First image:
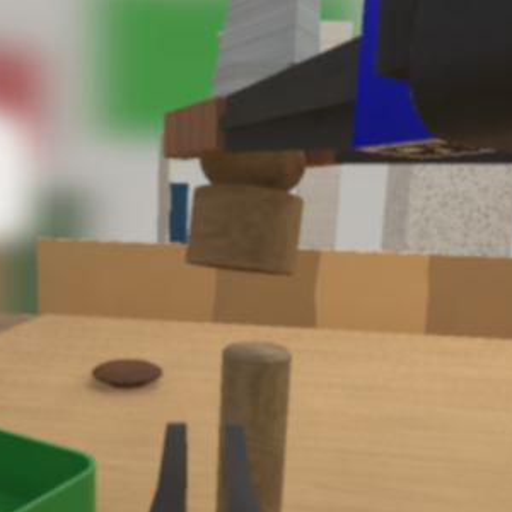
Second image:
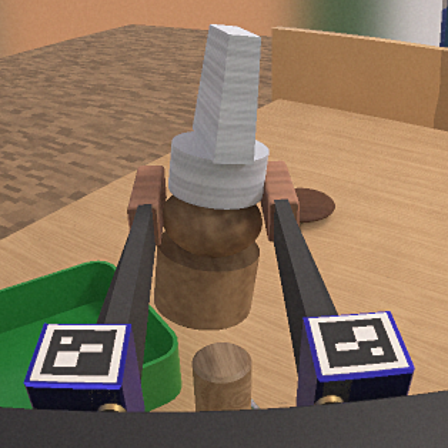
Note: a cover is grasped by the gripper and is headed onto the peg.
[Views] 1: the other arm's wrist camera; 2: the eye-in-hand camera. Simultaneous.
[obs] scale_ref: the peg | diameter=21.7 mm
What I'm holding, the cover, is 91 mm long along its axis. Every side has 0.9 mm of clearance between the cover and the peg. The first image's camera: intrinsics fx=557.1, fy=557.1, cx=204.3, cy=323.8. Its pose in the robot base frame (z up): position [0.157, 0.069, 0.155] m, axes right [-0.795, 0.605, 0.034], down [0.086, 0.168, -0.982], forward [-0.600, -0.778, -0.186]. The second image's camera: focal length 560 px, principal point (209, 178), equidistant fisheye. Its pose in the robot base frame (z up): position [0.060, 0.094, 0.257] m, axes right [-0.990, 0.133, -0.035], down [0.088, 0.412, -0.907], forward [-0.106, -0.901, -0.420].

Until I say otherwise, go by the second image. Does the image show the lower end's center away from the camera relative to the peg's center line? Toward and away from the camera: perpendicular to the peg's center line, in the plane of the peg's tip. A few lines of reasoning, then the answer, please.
The second image: lower end at (202, 302), peg at (221, 359)
The first image: lower end at (239, 269), peg at (256, 348)
Let g be the gap along the axis, d the offset away from the second image's camera, and s the offset to the right in the second image
s ≈ -6.0 mm
In the second image it looks 19.6 mm out along the axis: 0.73 g + 0.69 d + 0.01 s = 19.6
In the first image it looks 23.5 mm out along the axis: 0.97 g + 0.18 d + 0.13 s = 23.5
Solving: g = 24.6 mm, d = 2.5 mm
So: Yes
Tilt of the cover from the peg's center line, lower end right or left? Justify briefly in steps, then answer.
Lower end at (202, 302)
50 mm back along its center line: (218, 163)
If it were straight, that would be at (195, 167)
The difference has a component of 23.2 px right
At about 3.34 px/mm, that's 23.2 / 3.34 = 6.9 mm
Its rear end leans asin(6.9 / 50) = 8° that way, so its lower end points left
So: Left
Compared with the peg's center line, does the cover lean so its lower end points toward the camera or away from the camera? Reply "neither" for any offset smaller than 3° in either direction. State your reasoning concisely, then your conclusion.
If it were straight, the cover would be seen about 53° from end-on
It's seen about 57° from end-on
Its rear end leans 57 - 53 = 4° away from the camera, so its lower end points toward the camera
So: Toward
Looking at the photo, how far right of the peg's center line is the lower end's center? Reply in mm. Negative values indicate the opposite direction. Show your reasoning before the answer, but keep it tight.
Lower end at (202, 302), peg at (221, 359)
Gap along the axis ≈ 24.4 mm
Pushed straight on, it lands at (205, 354)
Its miss has a component of 16.4 px left
Scale that way ≈ 2.76 px/mm
Offset = 16.4 / 2.76 = 5.9 mm
So: -5.9
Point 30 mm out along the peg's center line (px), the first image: (262, 251)
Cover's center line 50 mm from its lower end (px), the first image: (259, 101)
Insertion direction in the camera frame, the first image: [-0.03, 0.98, 0.19]
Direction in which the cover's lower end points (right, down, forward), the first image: [-0.12, 0.99, 0.06]
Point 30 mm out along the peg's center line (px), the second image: (219, 293)
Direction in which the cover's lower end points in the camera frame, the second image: [-0.10, 0.93, 0.35]
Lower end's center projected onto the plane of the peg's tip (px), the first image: (235, 347)
